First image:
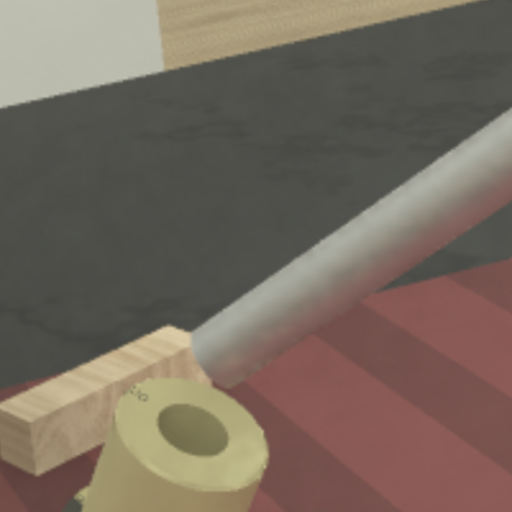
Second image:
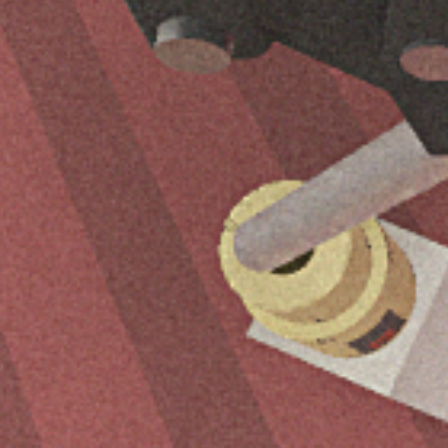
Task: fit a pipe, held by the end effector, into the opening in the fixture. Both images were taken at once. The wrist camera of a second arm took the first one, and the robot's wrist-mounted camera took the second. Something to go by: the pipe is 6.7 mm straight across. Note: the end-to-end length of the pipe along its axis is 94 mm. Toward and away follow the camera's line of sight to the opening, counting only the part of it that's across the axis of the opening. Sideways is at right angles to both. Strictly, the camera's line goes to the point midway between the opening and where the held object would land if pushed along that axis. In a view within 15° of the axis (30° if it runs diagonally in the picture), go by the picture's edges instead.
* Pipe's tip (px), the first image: (213, 358)
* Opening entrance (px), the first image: (192, 429)
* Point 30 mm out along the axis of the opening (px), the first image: (279, 198)
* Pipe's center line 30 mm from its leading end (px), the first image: (452, 195)
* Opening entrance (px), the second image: (285, 244)
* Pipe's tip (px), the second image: (261, 244)
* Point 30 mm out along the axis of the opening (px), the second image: (227, 203)
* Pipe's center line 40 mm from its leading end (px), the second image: (391, 169)
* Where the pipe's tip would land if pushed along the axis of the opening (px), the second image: (279, 256)
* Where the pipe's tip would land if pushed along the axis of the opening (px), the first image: (184, 436)
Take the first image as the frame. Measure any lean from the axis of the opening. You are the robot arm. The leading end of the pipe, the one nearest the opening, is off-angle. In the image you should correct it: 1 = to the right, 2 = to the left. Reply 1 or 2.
1
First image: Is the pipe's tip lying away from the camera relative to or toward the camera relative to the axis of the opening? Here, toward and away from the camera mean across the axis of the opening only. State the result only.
Toward
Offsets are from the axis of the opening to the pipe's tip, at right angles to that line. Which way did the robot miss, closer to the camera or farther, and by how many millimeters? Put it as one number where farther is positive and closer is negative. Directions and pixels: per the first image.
-1.5 mm
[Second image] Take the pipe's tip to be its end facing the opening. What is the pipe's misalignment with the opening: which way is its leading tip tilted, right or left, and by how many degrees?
Left, 30 degrees
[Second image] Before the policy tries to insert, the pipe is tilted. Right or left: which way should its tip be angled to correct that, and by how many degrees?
Right, 30 degrees
